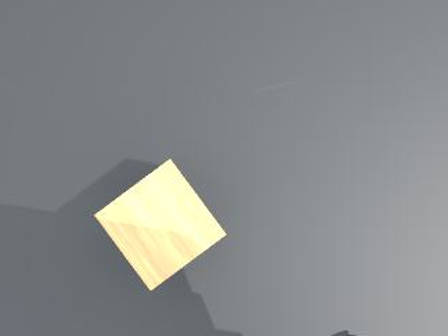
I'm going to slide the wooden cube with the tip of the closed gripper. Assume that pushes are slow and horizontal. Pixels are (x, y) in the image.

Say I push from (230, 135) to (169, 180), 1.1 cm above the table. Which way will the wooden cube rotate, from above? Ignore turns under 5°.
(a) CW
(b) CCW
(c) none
b
